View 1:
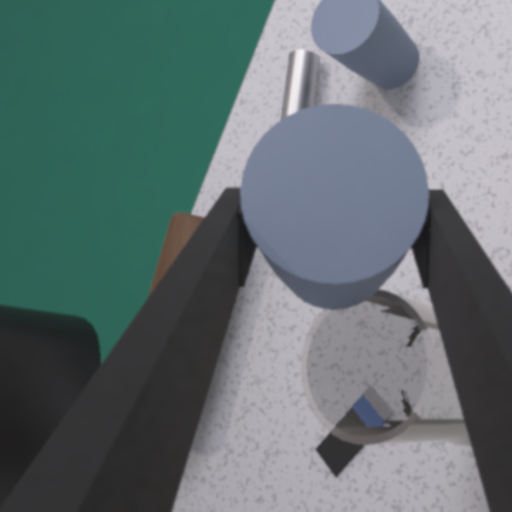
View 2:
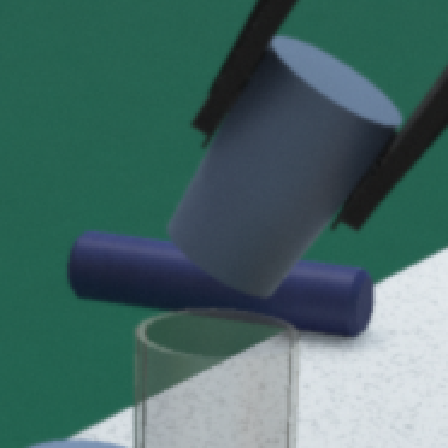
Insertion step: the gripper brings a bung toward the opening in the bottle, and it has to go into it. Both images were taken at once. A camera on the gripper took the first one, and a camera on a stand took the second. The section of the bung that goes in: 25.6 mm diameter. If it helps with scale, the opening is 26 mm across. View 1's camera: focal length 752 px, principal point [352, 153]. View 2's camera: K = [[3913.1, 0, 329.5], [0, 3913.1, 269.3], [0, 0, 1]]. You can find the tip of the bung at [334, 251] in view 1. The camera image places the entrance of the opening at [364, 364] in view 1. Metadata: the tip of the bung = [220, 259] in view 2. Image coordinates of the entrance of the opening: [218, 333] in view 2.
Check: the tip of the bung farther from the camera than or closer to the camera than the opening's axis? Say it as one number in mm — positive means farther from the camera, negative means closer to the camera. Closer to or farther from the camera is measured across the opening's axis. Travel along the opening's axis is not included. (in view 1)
+8.3

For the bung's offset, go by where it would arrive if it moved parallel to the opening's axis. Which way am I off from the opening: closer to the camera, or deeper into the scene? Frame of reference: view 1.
Deeper into the scene.

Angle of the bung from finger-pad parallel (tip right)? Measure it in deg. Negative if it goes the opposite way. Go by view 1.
0.0

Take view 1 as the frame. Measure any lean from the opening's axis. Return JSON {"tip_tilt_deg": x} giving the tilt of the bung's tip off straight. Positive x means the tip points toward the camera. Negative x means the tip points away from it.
{"tip_tilt_deg": -28.8}

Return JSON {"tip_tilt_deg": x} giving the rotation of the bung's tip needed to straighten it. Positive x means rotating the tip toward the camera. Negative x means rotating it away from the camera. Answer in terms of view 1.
{"tip_tilt_deg": 28.8}

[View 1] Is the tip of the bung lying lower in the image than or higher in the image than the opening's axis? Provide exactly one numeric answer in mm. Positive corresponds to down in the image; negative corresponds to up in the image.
-19.1

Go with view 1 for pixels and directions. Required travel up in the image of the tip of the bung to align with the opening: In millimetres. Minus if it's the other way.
-19.1
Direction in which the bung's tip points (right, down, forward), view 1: [-0.03, 0.35, 0.94]
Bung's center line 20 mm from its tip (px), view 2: [279, 169]
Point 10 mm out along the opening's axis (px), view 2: [220, 278]
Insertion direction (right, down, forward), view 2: [-0.04, 0.96, 0.29]
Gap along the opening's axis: 7.3 mm
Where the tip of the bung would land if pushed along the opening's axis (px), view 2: [219, 298]
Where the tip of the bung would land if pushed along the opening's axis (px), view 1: [352, 258]

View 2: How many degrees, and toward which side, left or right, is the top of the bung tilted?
29.9 degrees, right

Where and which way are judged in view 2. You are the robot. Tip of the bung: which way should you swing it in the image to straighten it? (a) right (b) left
a
